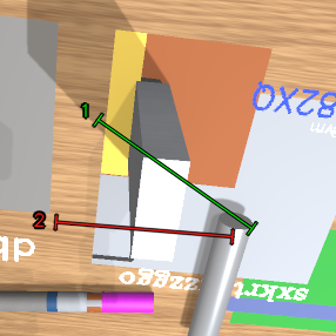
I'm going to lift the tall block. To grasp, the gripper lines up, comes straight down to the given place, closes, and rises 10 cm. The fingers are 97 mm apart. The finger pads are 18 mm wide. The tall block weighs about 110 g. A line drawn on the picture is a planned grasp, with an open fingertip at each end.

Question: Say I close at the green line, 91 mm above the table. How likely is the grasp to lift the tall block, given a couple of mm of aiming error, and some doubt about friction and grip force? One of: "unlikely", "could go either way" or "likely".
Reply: likely
